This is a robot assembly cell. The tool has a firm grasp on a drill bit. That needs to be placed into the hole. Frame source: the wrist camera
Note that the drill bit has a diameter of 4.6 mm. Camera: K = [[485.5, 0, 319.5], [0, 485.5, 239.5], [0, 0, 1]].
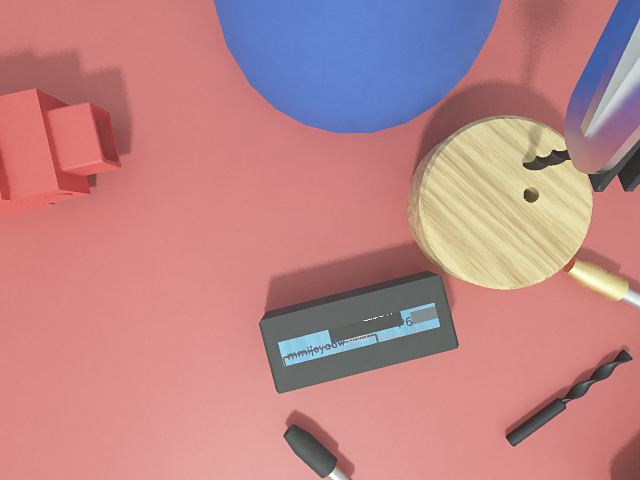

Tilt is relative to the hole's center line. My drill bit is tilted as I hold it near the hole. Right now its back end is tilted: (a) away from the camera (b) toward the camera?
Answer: b
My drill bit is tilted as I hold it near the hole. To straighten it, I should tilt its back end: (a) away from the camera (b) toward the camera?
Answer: a
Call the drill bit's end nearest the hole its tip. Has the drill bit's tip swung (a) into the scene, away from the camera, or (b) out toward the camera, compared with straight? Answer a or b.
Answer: a
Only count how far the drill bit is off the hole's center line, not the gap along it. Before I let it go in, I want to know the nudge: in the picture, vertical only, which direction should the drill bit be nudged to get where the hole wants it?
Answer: Down
